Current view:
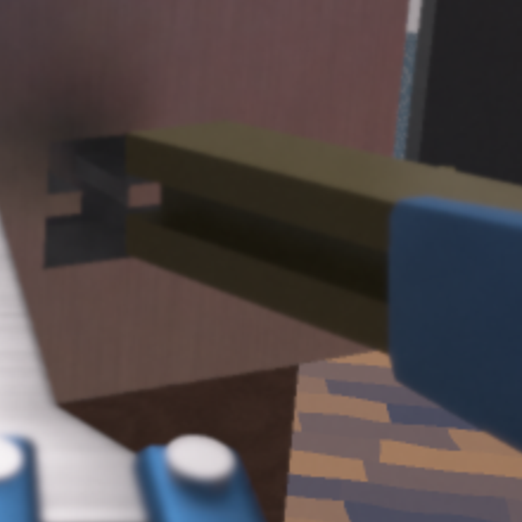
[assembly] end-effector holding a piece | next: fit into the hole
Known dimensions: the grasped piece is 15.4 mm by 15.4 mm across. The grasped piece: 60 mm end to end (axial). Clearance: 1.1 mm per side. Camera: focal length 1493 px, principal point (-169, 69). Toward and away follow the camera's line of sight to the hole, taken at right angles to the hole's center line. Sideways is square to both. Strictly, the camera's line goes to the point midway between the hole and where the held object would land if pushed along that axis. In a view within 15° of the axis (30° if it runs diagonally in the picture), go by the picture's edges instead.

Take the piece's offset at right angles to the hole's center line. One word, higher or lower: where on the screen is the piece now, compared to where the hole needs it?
higher
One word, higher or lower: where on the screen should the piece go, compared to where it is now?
lower
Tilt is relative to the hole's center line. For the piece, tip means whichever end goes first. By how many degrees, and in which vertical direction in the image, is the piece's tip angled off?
8° down
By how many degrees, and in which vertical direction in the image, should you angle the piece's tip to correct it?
8° up
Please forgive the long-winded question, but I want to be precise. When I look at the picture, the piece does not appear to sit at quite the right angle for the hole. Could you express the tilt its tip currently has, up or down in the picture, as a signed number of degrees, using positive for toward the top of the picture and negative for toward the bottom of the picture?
-8°
